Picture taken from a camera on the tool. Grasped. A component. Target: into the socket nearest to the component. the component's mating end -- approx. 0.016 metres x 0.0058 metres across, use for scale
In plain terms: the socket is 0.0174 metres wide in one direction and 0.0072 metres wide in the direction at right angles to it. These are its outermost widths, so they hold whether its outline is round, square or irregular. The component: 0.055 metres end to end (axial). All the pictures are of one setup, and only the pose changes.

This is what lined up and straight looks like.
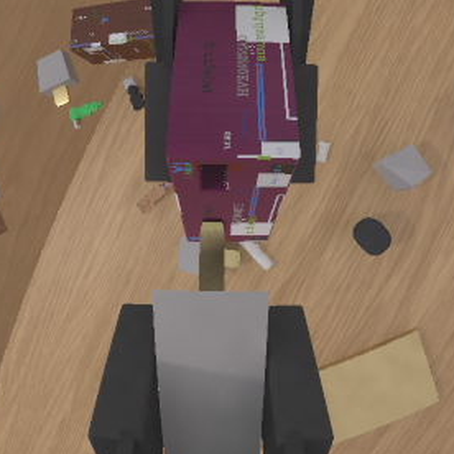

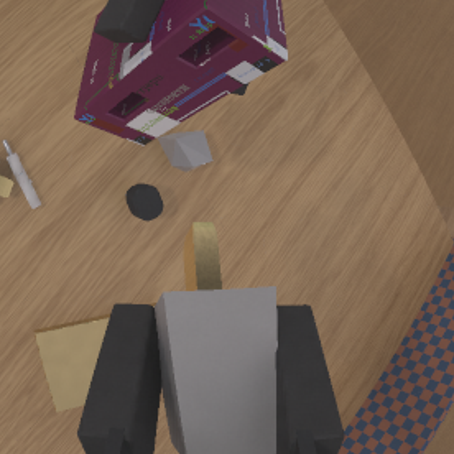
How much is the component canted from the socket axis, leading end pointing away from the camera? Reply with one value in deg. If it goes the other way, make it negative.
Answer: +1
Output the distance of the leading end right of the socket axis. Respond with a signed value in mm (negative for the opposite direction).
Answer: -1.2
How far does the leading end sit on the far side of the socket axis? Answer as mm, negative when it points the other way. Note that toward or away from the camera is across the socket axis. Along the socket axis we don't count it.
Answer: +10.8

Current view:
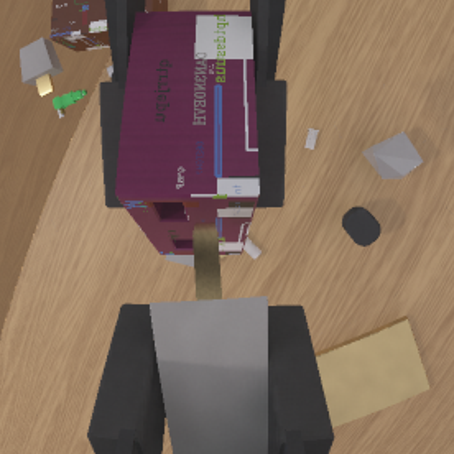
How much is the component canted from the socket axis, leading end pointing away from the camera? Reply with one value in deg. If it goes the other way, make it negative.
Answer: -1
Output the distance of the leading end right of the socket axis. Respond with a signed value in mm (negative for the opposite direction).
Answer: +8.8
